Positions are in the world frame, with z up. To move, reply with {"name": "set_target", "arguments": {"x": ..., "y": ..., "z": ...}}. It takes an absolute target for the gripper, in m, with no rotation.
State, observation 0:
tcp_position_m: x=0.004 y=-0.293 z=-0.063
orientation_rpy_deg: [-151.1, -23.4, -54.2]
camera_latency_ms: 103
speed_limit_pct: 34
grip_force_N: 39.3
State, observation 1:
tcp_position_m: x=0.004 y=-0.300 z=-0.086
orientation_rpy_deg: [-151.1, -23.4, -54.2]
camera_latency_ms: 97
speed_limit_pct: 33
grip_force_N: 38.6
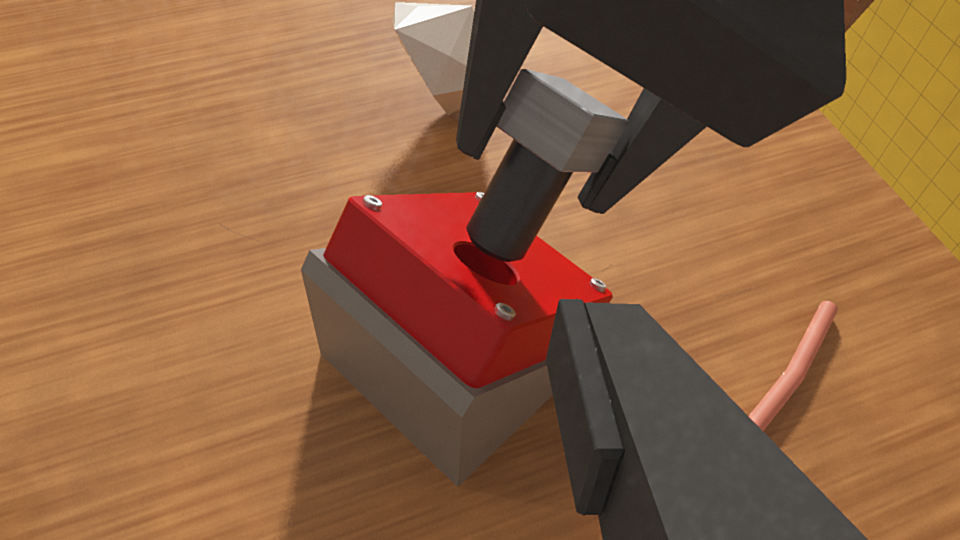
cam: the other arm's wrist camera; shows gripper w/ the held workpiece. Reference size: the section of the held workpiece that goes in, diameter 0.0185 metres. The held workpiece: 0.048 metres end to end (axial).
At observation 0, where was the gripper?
x=0.004 y=-0.293 z=-0.063
